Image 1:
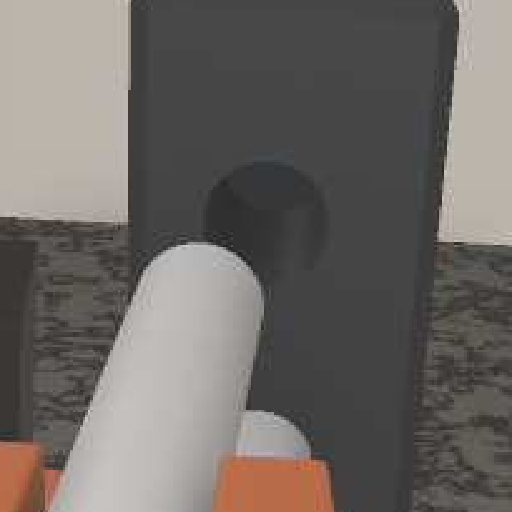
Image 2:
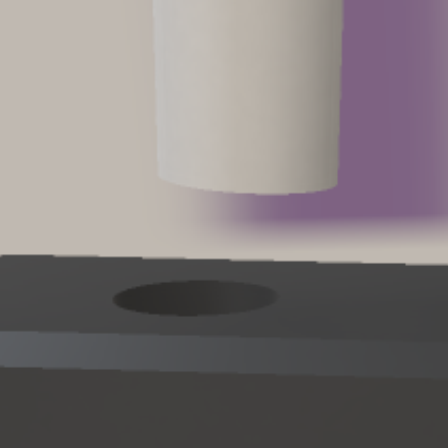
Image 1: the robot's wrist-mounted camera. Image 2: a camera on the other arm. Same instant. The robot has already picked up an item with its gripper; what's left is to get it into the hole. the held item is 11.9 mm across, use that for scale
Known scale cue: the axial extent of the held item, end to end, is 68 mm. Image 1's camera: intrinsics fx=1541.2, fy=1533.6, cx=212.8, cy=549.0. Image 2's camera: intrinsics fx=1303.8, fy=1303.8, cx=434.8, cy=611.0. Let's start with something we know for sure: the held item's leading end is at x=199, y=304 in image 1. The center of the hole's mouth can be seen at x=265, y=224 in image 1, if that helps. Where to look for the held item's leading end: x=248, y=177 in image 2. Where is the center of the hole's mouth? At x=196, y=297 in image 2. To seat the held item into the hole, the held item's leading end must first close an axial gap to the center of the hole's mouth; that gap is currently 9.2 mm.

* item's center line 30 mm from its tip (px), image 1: x=157, y=448
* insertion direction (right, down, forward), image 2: [-0.02, 0.90, 0.43]
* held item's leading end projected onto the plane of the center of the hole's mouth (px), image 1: x=207, y=274
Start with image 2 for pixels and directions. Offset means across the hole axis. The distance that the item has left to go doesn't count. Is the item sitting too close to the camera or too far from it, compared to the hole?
Too close
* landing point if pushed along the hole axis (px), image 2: x=254, y=315
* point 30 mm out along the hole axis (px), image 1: x=249, y=327
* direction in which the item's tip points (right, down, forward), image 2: [-0.07, 0.89, 0.45]
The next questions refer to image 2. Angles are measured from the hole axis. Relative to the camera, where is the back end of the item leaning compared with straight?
Toward the camera
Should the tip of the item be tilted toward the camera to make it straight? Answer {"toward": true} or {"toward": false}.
{"toward": true}
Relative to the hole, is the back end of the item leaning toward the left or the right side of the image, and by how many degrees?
Toward the right side, 3 degrees
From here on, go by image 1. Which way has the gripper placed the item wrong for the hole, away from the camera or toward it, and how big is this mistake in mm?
Away from the camera, 6.1 mm.
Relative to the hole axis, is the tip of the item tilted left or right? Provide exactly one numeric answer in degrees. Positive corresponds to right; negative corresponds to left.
+1
